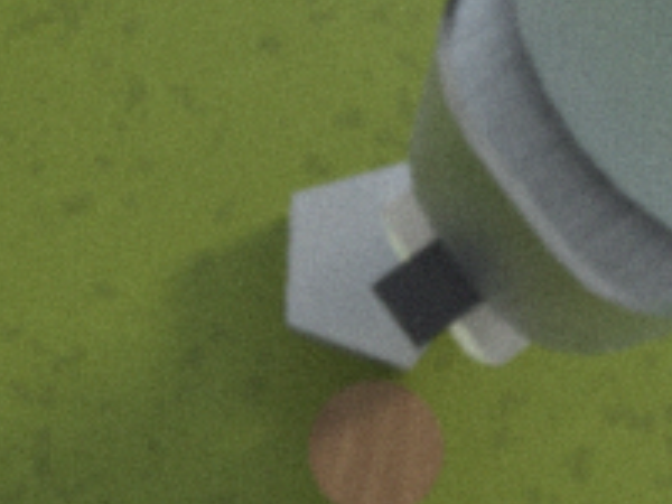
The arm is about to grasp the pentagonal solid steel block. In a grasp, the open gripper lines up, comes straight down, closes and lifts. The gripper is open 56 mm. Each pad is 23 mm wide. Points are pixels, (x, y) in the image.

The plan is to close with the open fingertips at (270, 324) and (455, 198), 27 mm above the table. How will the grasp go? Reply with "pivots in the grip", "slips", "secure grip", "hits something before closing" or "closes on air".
secure grip
